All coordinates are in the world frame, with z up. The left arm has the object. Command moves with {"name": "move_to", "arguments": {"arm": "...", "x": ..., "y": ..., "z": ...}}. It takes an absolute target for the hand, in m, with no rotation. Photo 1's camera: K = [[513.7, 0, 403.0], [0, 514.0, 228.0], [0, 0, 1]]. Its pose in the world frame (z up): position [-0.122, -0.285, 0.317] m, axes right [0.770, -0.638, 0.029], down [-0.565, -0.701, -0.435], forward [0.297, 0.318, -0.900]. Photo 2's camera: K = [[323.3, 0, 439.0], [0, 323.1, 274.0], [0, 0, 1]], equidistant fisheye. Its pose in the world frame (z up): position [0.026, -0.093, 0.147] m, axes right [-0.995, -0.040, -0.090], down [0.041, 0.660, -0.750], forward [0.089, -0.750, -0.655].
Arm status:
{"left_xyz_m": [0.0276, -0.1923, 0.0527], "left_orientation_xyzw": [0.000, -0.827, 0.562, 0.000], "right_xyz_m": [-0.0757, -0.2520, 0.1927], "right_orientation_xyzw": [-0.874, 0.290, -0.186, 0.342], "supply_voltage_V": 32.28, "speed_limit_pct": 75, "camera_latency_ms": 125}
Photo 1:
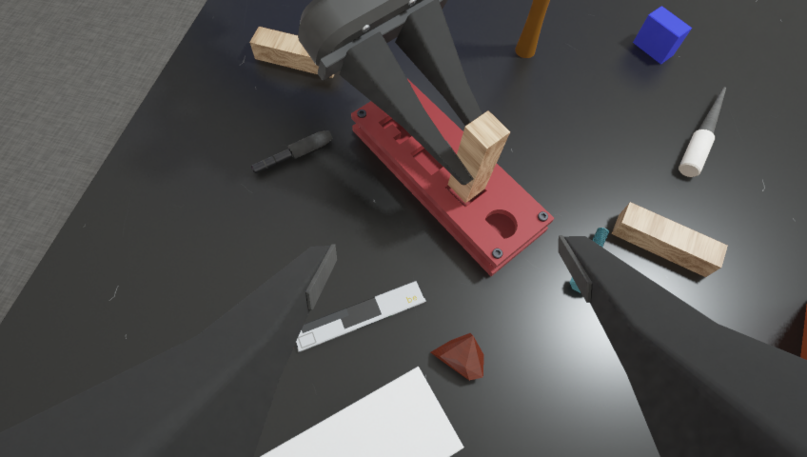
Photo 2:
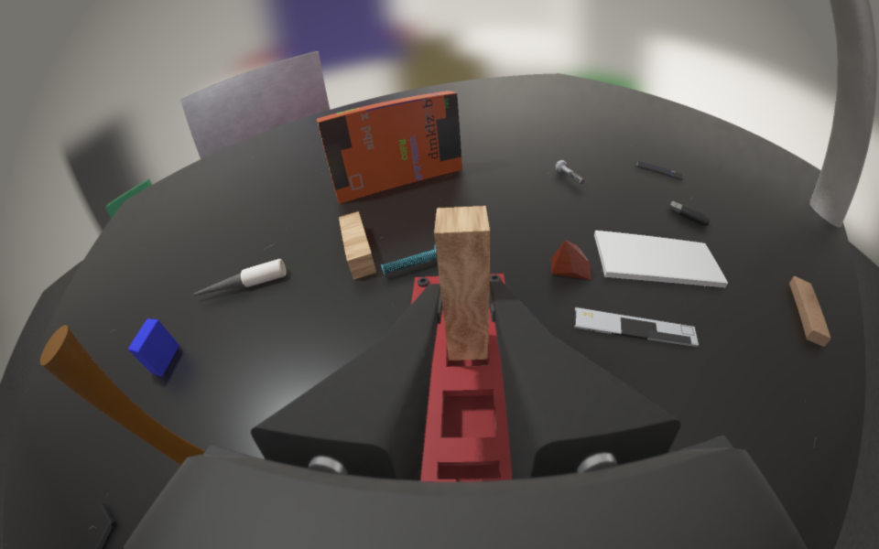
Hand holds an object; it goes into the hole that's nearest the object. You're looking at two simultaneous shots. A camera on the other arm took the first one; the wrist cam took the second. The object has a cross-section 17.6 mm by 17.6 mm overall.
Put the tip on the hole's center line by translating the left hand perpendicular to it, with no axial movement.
{"name": "move_to", "arguments": {"arm": "left", "x": 0.0278, "y": -0.1923, "z": 0.0527}}

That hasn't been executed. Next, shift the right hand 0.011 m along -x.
{"name": "move_to", "arguments": {"arm": "right", "x": -0.0867, "y": -0.2520, "z": 0.1927}}
